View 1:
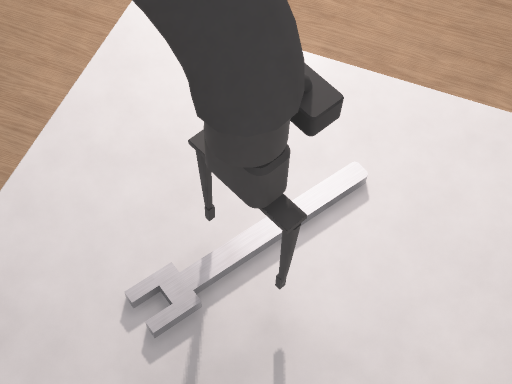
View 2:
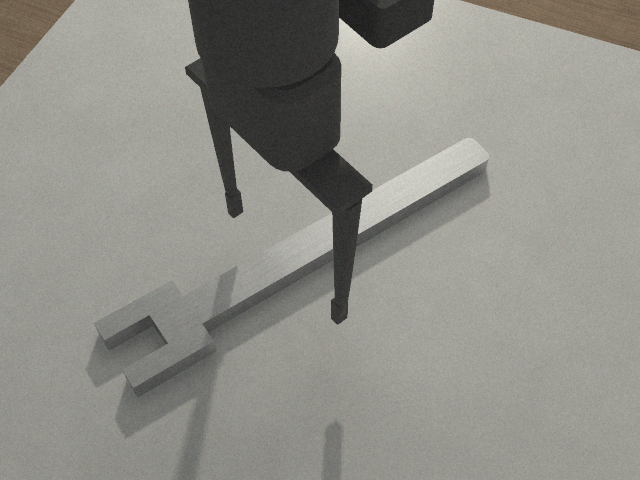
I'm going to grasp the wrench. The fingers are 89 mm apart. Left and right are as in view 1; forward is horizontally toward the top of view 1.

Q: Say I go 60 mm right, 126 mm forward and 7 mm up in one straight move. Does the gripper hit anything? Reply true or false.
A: false
